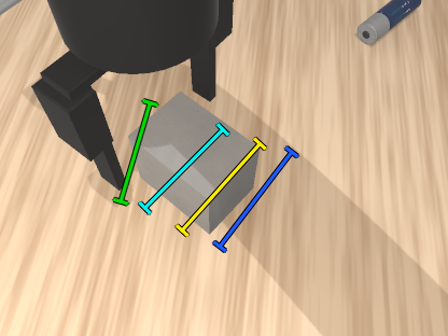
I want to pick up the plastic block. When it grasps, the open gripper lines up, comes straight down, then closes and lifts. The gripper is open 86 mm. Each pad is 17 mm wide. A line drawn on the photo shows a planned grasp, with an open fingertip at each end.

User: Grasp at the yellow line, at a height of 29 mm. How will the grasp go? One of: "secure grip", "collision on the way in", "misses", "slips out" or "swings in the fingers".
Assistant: secure grip
